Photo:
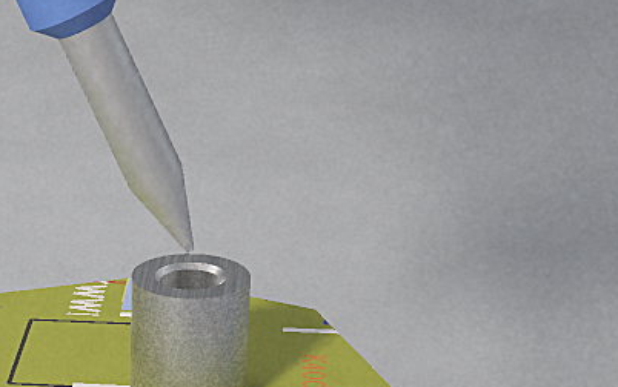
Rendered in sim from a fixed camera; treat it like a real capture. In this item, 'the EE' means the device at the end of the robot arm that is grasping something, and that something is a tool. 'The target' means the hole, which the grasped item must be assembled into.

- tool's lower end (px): [190, 250]
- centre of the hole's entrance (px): [190, 275]
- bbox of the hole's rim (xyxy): [160, 264, 221, 287]
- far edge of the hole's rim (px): [191, 264]
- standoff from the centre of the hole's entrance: 3.0 mm
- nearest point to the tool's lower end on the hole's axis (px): [191, 248]
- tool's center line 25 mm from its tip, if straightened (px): [196, 10]

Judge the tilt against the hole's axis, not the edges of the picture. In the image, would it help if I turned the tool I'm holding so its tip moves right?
No
